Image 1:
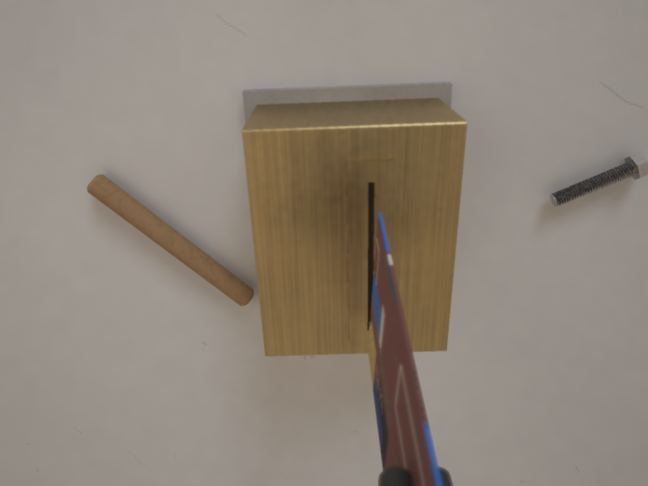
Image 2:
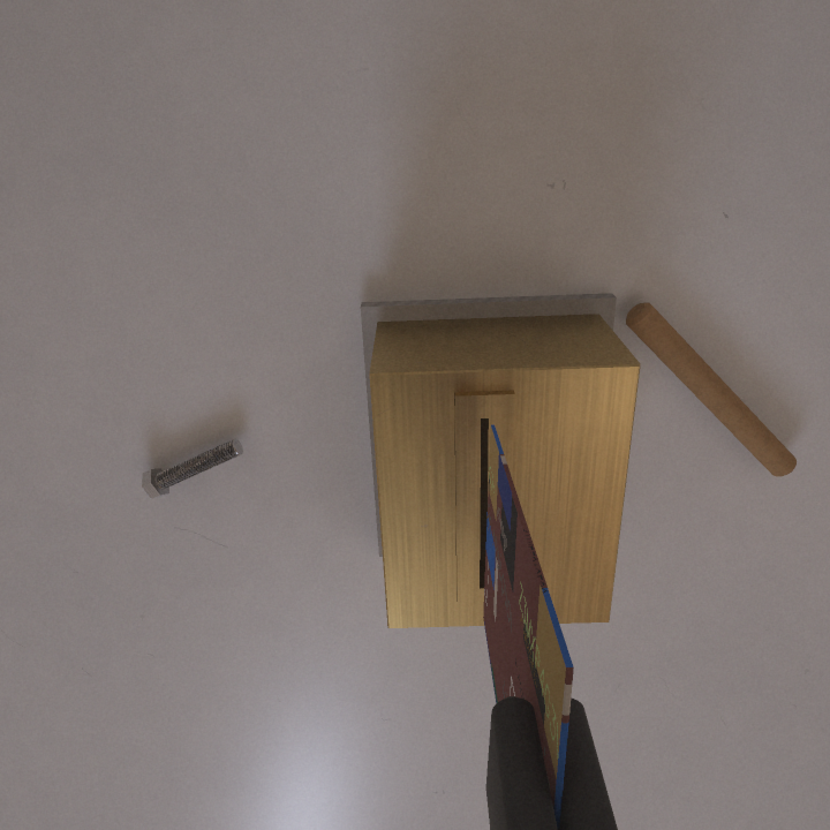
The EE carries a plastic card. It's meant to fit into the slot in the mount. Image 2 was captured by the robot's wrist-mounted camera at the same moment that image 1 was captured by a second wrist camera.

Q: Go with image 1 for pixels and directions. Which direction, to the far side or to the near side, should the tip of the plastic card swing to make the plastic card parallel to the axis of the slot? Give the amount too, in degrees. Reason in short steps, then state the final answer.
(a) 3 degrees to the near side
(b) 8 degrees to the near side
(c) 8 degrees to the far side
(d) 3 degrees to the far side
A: If it were straight, the plastic card would be seen about 31° from end-on
It's seen about 39° from end-on
Its tail end leans 39 - 31 = 8° to the far side, so its tip points to the near side
=> c

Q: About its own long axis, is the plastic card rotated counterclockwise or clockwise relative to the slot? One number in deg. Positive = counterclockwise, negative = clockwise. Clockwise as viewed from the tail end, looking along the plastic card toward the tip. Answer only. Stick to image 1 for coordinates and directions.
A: -2

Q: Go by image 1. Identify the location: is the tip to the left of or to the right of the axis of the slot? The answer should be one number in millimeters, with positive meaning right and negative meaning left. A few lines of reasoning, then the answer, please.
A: Tip at [373, 287], slot at [370, 261]
Gap along the axis ≈ 11.5 mm
Pushed straight in, it lands at [370, 269]
Its miss has a component of 1.8 px left
Scale that way ≈ 3.03 px/mm
Offset = 1.8 / 3.03 = 0.6 mm
=> -0.6

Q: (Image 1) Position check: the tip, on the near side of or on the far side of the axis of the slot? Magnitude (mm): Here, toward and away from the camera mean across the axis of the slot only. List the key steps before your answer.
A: Image 1: tip at [373, 287], slot at [370, 261]
Image 2: tip at [488, 525], slot at [483, 509]
Let g be the gap along the axis, d the offset away from image 1's camera, and s the offset to the right in image 1
s ≈ -0.6 mm
In image 1 it looks 8.1 mm out along the axis: 0.48 g + 0.88 d = 8.1
In image 2 it looks 4.1 mm out along the axis: 0.57 g - 0.82 d + 0.02 s = 4.1
Solving: g = 11.5 mm, d = 3.0 mm
=> 3.0 mm to the far side

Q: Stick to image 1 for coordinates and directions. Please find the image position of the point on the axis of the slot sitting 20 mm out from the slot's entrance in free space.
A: [377, 293]

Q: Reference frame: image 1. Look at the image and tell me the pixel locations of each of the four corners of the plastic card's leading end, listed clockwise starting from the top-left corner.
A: [377, 217], [381, 217], [370, 345], [368, 346]

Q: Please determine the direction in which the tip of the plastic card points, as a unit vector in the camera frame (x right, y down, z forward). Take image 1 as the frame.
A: [-0.01, -0.56, 0.83]

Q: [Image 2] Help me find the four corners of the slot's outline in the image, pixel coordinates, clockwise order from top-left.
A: [480, 420], [488, 419], [486, 587], [479, 587]

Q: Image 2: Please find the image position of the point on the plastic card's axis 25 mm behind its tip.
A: [499, 580]

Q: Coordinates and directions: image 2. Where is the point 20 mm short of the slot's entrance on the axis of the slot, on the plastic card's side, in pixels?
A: [491, 556]

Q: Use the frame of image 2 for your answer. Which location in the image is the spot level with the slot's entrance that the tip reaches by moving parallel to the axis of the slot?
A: [484, 499]

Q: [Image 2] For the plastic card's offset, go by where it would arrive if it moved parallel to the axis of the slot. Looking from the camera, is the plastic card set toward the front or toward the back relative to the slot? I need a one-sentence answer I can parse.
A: It is set toward the front.
